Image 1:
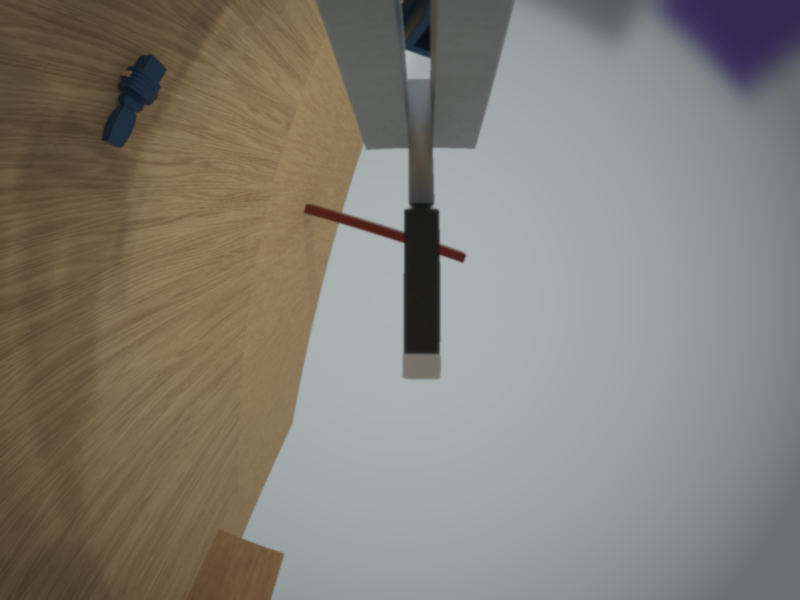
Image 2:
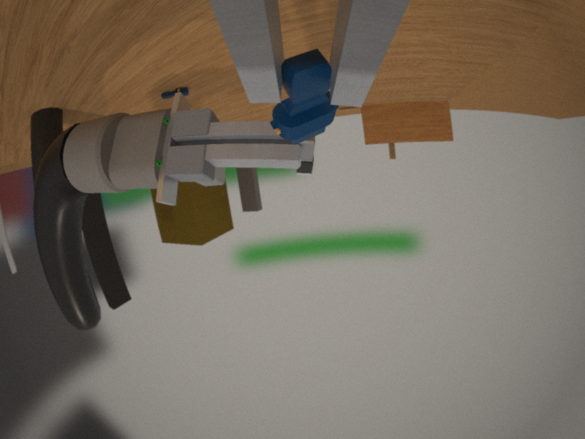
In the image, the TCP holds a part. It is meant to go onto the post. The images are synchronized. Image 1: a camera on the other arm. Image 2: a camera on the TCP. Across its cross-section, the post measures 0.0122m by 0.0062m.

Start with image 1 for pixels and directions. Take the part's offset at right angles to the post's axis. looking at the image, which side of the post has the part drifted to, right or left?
right
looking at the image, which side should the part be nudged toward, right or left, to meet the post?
left
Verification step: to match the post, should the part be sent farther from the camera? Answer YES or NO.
YES
